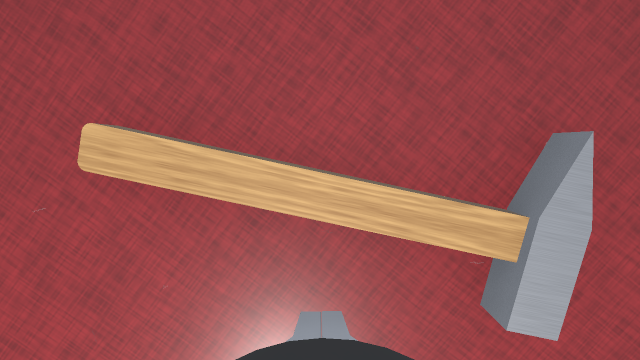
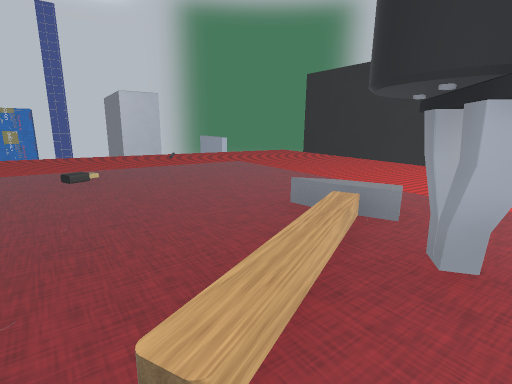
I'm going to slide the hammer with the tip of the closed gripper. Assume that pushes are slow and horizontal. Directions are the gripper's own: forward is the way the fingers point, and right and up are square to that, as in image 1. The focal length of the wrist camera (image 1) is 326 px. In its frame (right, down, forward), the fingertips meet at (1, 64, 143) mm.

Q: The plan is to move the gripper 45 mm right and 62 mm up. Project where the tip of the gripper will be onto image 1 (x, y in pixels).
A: (427, 185)

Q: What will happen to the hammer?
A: It slides, and turns clockwise by about 35° (seen from above).
